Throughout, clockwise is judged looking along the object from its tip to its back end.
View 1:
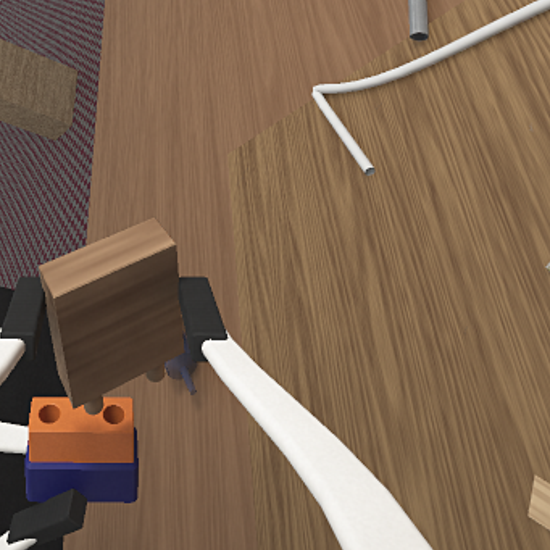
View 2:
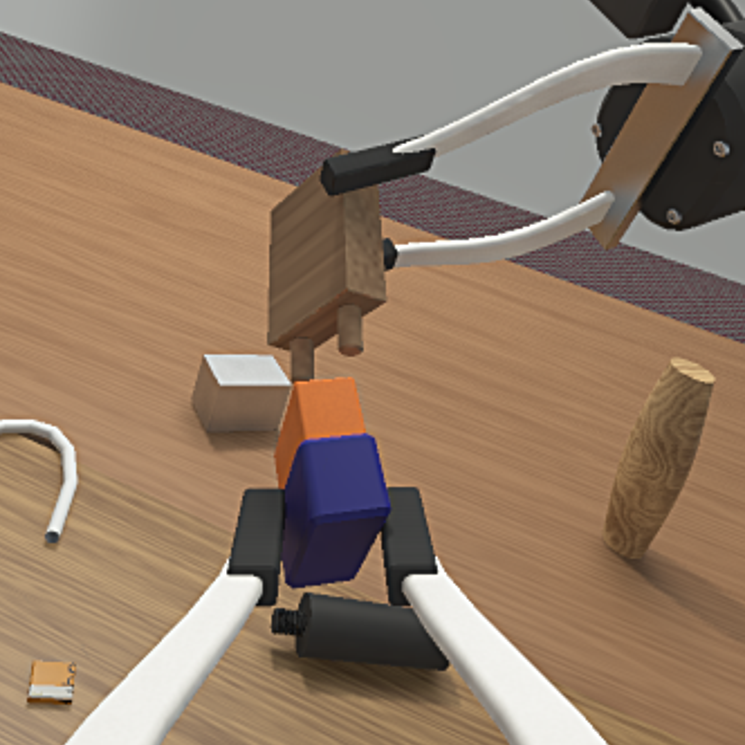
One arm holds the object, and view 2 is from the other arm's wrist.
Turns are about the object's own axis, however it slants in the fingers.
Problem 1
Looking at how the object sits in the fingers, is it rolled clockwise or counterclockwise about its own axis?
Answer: clockwise
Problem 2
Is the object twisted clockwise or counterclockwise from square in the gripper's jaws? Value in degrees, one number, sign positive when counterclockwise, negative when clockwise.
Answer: -25
